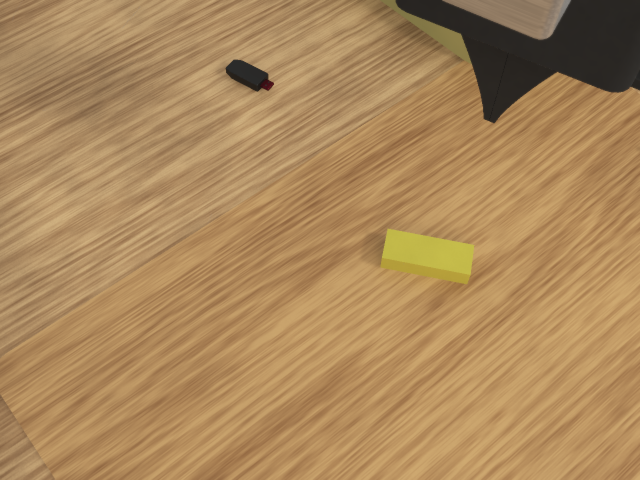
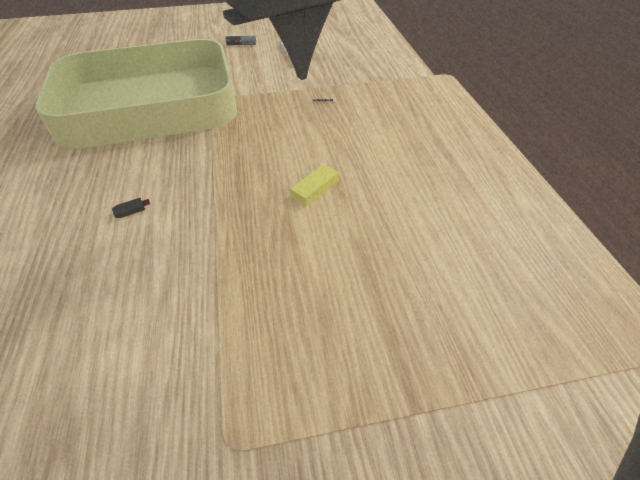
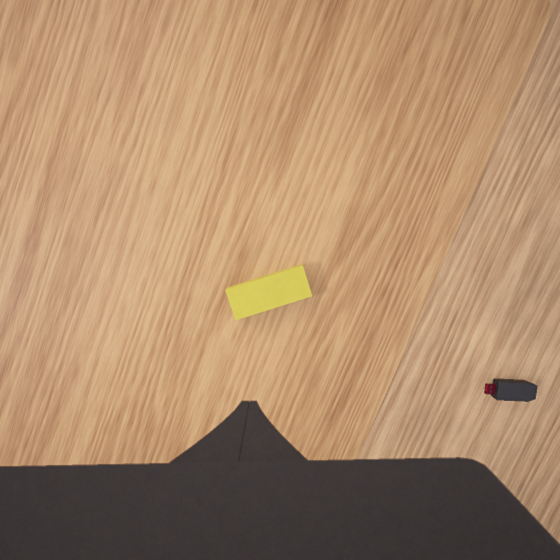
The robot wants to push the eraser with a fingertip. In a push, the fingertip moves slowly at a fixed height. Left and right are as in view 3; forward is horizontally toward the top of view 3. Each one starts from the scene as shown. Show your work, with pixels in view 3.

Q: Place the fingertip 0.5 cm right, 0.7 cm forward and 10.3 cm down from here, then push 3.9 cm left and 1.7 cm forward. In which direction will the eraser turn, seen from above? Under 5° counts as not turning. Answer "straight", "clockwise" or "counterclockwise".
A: Center of mass: (268, 291)
Path: (265, 327) to (209, 303)
Looking along the push, its line passes 2.4 cm left of the center of mass.
Pushing on the left turns it clockwise.
Answer: clockwise

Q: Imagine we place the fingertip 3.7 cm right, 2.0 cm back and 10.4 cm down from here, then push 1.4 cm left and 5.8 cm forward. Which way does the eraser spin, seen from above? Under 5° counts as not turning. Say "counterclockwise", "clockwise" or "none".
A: Center of mass: (268, 291)
Path: (310, 364) to (290, 284)
Looking along the push, its line passes 1.6 cm right of the center of mass.
Pushing on the right turns it counterclockwise.
Answer: counterclockwise

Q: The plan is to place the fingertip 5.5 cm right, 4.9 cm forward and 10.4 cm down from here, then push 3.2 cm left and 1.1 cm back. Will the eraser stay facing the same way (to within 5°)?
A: Center of mass: (268, 291)
Path: (337, 267) to (291, 283)
The line of the push goes through the center of mass.
That leaves almost no lever to turn it.
Answer: Yes

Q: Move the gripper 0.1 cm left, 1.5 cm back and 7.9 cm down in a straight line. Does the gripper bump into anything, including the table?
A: Path of the gripper's tip: (249, 408) to (255, 371)
Height above the table: 11.0 cm to 3.1 cm
Nothing is in the way.
Answer: No.

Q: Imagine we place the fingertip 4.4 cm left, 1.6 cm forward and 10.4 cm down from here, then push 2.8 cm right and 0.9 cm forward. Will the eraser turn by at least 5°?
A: Center of mass: (268, 291)
Path: (195, 314) to (235, 302)
The line of the push goes through the center of mass.
That leaves almost no lever to turn it.
Answer: No.

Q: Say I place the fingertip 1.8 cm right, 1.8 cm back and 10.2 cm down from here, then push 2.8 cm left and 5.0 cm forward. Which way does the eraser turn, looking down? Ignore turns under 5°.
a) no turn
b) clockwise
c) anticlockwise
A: Center of mass: (268, 291)
Path: (284, 361) to (243, 292)
Looking along the push, its line passes 1.5 cm left of the center of mass.
Pushing on the left turns it clockwise.
Answer: b
